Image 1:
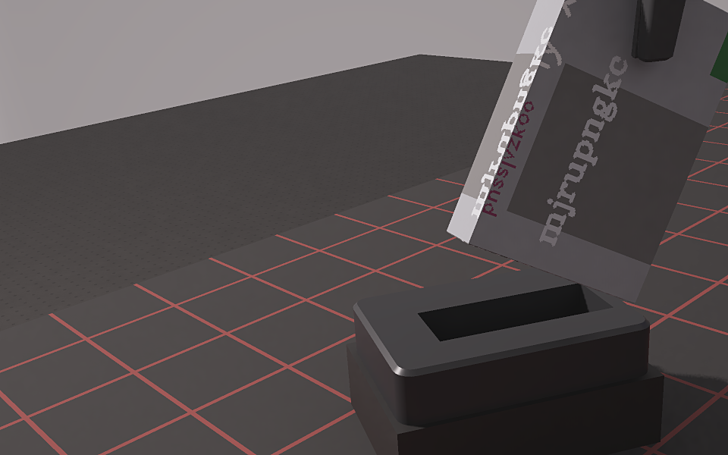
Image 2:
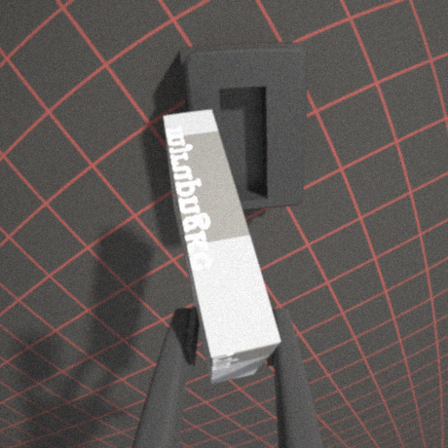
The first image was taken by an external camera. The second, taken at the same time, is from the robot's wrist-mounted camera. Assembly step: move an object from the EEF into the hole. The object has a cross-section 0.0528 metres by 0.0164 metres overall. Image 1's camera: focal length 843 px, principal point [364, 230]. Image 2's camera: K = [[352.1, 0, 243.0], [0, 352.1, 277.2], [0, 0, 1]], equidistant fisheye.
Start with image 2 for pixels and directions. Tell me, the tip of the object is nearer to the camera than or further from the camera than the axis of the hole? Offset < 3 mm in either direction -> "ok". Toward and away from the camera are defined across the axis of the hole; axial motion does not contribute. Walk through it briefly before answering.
Image 2: tip at [189, 163], hole at [245, 146]
Image 1: tip at [540, 267], hole at [514, 310]
Let g be the gap along the axis, d the offset away from image 2's camera, and s the offset to the right in image 2
s ≈ -24.7 mm
In image 2 it looks -3.3 mm out along the axis: 0.34 g + 0.92 d + 0.2 s = -3.3
In image 1 it looks 11.6 mm out along the axis: 0.9 g + 0.23 d + 0.37 s = 11.6
Solving: g = 24.9 mm, d = -7.4 mm
Final answer: nearer

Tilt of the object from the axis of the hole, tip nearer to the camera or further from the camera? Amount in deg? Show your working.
Tip at [189, 163]
50 mm back along its center line: [215, 277]
If it were straight, that would be at [189, 227]
The difference has a component of 65.4 px further from the camera
At about 2.76 px/mm, that's 65.4 / 2.76 = 23.7 mm
Its tail end leans asin(23.7 / 50) = 28° that way, so its tip points nearer to the camera
Final answer: 28° nearer

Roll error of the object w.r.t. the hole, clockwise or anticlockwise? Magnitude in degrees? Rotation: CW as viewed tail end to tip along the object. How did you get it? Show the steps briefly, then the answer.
Across its tip, its midline runs from [169, 166] to [209, 160]
Matched to the hole, that would run from [169, 166] to [209, 159]
So it's rolled about 2° clockwise
Final answer: 2° clockwise

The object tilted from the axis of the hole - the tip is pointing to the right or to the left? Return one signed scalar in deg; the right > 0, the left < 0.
-3
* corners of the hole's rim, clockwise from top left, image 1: [417, 313], [580, 282], [613, 307], [440, 341]
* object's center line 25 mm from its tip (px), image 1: [575, 182]
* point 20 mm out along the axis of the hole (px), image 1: [513, 250]
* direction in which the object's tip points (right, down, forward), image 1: [-0.36, 0.93, 0.09]
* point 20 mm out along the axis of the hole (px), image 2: [251, 161]
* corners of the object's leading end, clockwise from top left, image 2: [163, 115], [211, 109], [209, 198], [173, 204]
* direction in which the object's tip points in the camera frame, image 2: [-0.24, -0.90, 0.37]
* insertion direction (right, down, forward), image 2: [-0.13, -0.63, 0.77]
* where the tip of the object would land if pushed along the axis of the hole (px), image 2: [189, 144]
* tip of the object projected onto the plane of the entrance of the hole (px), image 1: [540, 348]

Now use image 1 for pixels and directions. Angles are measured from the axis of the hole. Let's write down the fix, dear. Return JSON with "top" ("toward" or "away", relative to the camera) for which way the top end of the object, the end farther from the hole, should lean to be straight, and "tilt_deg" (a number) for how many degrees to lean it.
{"top": "toward", "tilt_deg": 19}

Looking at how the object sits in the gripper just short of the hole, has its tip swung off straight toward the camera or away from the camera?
Its tip has swung 19° toward the camera.
